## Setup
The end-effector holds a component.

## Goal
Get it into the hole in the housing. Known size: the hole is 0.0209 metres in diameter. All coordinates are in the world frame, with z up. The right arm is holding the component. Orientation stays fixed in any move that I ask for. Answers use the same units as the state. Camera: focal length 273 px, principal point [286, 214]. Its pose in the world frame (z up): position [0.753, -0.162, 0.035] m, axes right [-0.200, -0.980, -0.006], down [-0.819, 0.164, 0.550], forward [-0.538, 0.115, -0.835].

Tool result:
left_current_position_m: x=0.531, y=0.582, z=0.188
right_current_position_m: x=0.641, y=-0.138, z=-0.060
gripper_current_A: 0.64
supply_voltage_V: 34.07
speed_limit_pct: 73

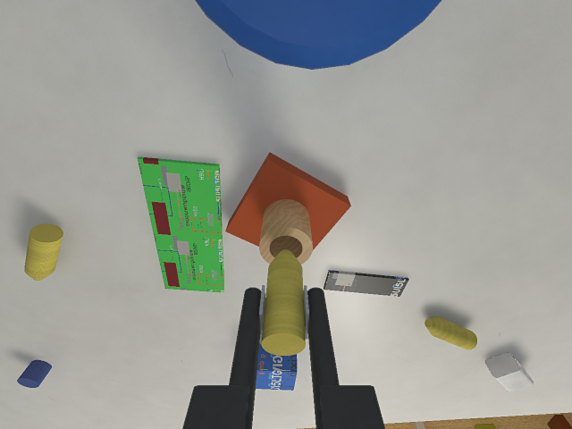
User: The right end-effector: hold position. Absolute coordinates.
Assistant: x=0.641, y=-0.138, z=-0.060
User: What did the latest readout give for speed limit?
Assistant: 73%
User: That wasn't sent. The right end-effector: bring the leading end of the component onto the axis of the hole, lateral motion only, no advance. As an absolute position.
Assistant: x=0.642, y=-0.138, z=-0.060
